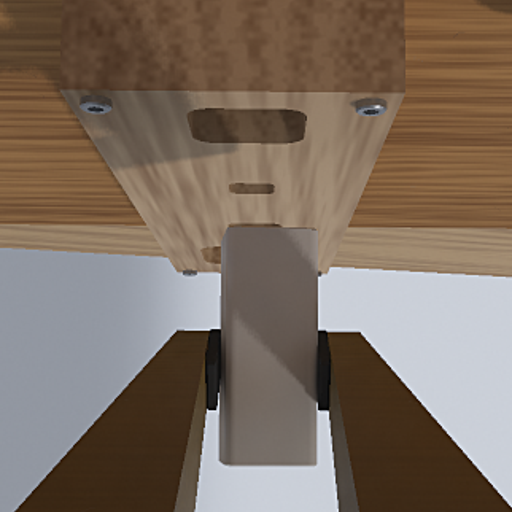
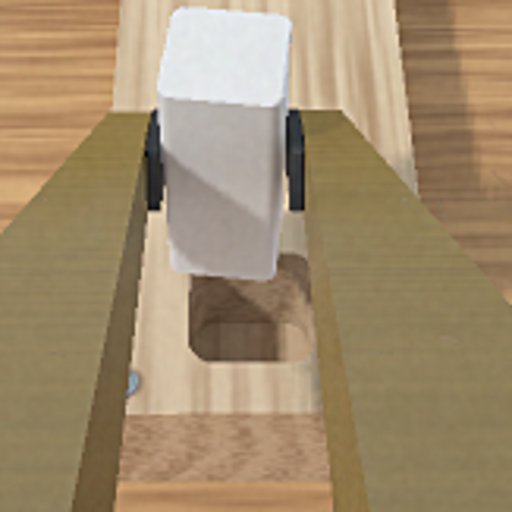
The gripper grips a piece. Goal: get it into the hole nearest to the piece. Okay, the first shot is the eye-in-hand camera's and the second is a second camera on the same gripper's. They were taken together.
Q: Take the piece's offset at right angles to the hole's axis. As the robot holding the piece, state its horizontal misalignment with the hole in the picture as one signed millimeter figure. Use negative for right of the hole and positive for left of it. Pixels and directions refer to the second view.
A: +4 mm
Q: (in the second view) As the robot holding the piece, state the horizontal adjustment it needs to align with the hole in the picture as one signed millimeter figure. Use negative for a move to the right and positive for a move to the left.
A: -4 mm
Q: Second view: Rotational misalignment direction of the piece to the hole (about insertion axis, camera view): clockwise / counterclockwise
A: clockwise
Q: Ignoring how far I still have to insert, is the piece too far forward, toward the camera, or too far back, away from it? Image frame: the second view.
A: It's too far back.
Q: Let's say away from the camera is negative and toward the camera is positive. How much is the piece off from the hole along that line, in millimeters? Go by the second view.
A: -1 mm
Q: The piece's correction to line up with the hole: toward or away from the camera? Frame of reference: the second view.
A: Toward
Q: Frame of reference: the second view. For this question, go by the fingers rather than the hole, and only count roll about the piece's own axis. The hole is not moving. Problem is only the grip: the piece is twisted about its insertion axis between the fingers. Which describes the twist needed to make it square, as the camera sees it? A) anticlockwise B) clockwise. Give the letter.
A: A
